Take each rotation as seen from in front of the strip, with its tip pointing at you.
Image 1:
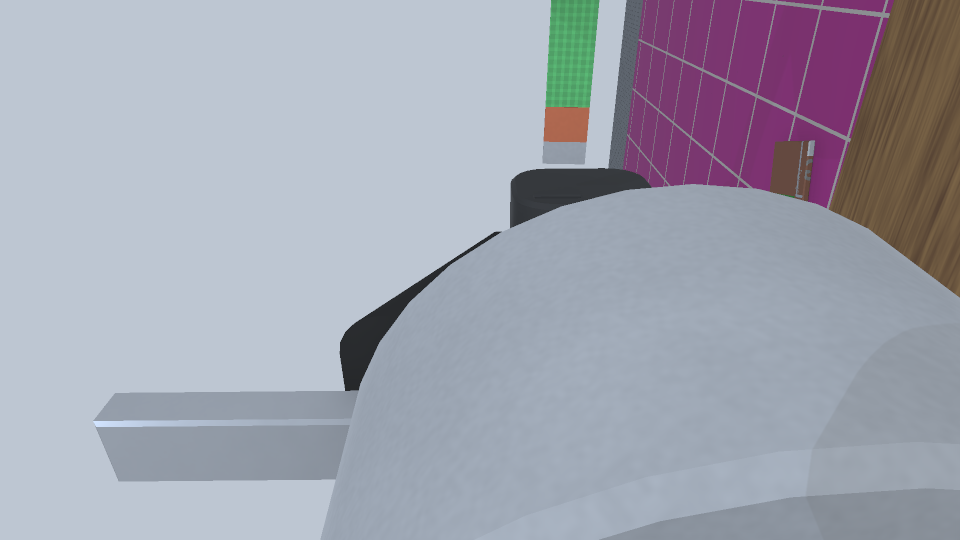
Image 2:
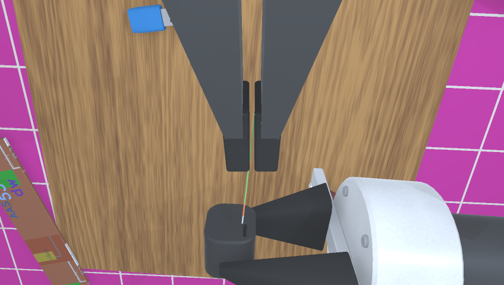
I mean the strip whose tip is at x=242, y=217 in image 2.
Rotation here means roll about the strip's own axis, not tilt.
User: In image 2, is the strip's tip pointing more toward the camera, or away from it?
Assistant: Away
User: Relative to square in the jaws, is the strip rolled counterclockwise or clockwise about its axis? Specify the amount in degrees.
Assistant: 3° counterclockwise
